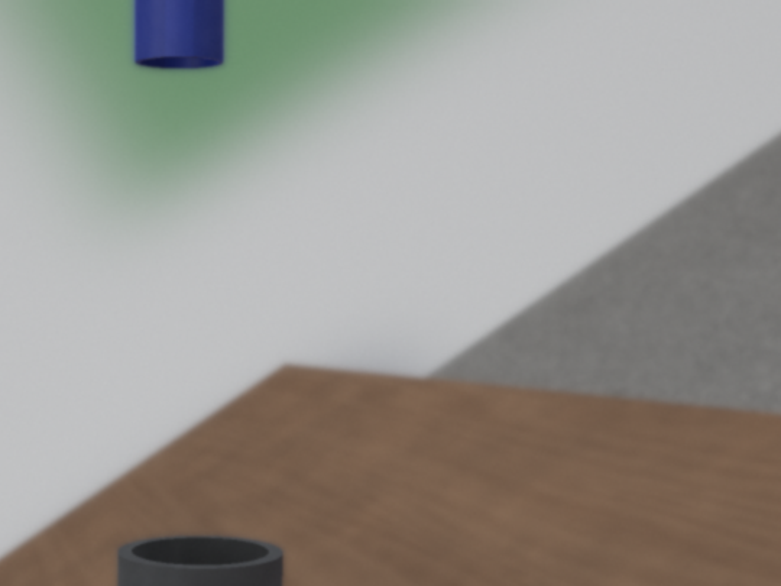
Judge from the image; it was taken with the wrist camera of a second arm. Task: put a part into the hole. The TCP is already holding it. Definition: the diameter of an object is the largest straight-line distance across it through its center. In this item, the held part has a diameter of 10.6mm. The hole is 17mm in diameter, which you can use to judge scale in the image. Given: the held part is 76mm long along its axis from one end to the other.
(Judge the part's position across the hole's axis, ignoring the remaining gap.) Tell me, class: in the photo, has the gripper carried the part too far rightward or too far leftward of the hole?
It has carried it too far leftward.
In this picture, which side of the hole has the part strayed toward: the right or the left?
It has strayed toward the left.
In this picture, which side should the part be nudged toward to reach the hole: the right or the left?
It should be nudged toward the right.
